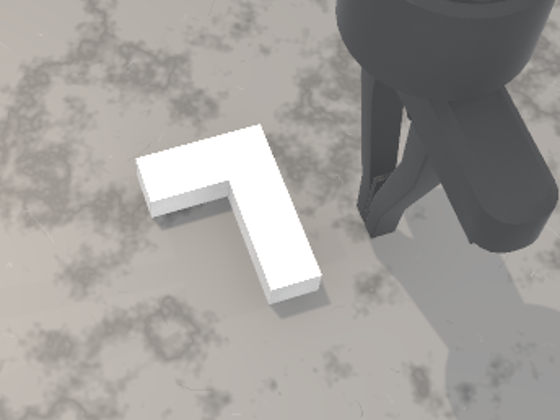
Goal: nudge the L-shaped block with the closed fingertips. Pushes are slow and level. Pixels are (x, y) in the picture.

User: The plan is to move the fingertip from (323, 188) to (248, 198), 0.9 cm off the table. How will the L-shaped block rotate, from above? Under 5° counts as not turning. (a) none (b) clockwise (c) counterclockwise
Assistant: a
